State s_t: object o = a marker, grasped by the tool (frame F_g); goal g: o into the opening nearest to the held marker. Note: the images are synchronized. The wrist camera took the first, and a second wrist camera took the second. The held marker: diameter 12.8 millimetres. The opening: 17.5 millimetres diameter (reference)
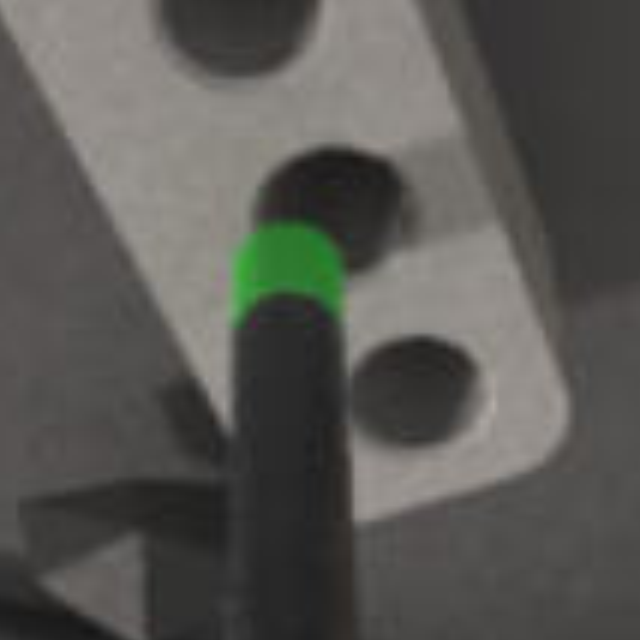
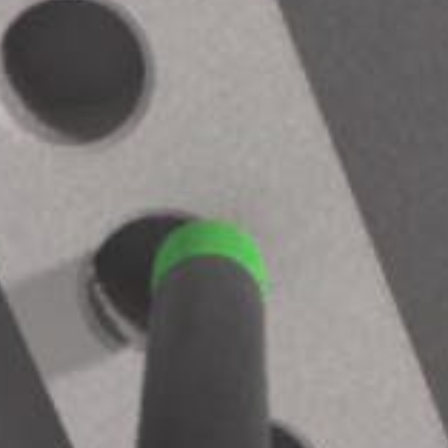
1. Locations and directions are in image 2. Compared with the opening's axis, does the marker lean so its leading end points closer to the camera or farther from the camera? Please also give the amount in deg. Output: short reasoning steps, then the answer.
Leading end at [208, 269]
50 mm back along its center line: [203, 420]
If it were straight, that would be at [212, 416]
The difference has a component of 4.4 px farther from the camera
At about 9.61 px/mm, that's 4.4 / 9.61 = 0.5 mm
Its rear end leans asin(0.5 / 50) = 1° that way, so its leading end points closer to the camera
Final answer: closer, 1°
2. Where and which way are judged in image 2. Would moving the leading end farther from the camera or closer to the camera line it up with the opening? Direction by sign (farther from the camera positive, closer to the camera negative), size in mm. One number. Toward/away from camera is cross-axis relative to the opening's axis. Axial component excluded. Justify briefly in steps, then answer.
Image 2: leading end at [208, 269], opening at [160, 288]
Image 1: leading end at [287, 266], opening at [336, 220]
Let g be the gap along the axis, d the offset away from image 2's camera, and s the offset to the right in image 2
s ≈ 5.7 mm
In image 2 it looks -2.4 mm out along the axis: 0.29 g + 0.96 d - 0.03 s = -2.4
In image 1 it looks 5.0 mm out along the axis: 0.55 g - 0.84 d - 0.03 s = 5.0
Solving: g = 4.0 mm, d = -3.5 mm
Final answer: 3.5
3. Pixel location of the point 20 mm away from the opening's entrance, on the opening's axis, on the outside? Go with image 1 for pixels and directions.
[337, 324]
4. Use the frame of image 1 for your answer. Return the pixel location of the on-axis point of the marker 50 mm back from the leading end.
[292, 552]
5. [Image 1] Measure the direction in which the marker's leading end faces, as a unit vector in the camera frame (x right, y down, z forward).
[-0.02, -0.76, 0.65]
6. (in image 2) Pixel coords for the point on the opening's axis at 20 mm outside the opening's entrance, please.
[158, 341]
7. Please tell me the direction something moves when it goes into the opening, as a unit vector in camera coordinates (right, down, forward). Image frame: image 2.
[0.00, -0.36, 0.93]
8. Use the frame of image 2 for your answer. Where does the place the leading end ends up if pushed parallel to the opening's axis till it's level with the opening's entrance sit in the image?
[208, 260]
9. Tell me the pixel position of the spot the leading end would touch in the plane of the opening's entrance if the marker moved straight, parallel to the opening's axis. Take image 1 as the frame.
[287, 246]
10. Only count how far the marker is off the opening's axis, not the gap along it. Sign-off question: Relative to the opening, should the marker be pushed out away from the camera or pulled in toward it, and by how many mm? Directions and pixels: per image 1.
In toward the camera, 3.5 mm
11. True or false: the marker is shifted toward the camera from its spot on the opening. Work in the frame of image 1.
False
